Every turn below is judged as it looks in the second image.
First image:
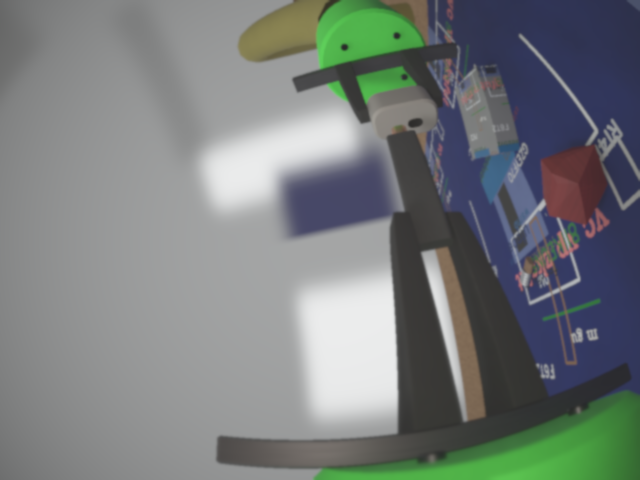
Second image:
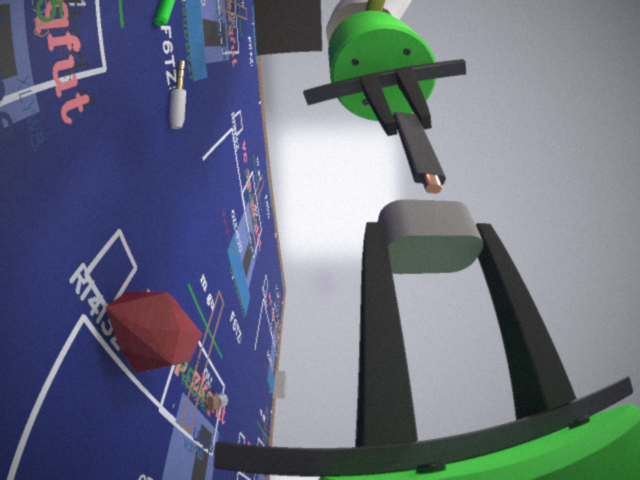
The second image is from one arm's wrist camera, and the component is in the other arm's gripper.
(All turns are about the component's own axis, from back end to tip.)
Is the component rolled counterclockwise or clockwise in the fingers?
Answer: clockwise
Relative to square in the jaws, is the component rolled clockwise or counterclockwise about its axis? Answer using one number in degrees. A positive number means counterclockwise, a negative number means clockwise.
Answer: -19
